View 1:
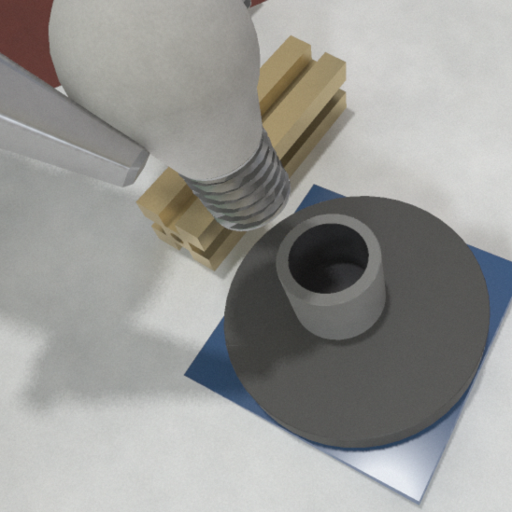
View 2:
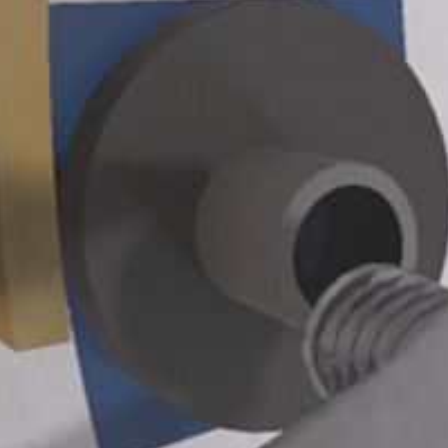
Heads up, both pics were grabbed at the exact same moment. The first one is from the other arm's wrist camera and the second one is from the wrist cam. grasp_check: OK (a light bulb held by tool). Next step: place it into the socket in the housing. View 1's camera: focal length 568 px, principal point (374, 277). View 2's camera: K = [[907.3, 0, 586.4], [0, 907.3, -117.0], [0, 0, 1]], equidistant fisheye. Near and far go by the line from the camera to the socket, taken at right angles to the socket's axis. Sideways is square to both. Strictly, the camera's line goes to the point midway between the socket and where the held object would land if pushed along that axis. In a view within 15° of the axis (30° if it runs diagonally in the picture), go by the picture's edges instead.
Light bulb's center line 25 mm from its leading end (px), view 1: (216, 141)
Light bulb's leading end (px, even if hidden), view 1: (251, 196)
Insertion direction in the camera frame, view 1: [0.07, 0.46, 0.88]
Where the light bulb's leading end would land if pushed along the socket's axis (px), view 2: (270, 297)
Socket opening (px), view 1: (328, 257)

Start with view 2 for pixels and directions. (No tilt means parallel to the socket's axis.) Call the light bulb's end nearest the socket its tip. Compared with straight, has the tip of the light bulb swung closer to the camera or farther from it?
farther

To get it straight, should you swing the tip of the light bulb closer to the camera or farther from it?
closer
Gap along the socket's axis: 28.5 mm
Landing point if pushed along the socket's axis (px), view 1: (273, 245)
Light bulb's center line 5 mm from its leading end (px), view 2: (386, 346)
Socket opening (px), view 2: (350, 252)
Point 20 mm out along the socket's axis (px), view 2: (420, 272)
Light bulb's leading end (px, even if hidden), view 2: (368, 336)

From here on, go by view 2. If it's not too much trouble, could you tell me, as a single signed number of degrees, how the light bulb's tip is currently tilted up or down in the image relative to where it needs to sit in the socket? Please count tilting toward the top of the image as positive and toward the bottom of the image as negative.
+5.4°

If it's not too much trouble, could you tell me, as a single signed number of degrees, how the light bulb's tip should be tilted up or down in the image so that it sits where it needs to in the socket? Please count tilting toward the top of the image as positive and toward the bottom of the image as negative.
-5.4°

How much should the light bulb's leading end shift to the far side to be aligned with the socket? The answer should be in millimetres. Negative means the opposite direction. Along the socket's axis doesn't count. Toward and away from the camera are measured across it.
15.0
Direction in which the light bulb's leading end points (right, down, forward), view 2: [-0.73, 0.06, 0.68]

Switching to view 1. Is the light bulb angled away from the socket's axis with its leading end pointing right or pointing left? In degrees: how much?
6.1° right

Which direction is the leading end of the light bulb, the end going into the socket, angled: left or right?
right
